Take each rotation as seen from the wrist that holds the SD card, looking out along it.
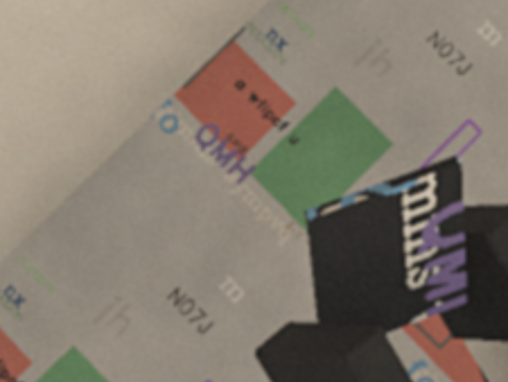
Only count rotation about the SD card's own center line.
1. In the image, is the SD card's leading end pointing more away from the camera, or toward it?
toward
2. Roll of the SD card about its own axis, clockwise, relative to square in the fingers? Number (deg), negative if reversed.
-22
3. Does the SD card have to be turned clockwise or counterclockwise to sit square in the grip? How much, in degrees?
22 degrees clockwise
